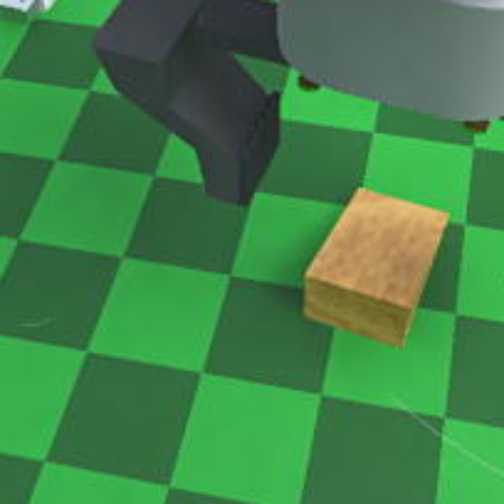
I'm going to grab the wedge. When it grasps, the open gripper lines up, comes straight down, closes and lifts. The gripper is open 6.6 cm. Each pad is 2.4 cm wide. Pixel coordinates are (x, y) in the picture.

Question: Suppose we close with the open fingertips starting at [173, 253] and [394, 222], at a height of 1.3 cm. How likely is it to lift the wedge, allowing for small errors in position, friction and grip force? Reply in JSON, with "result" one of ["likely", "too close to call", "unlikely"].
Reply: {"result": "unlikely"}
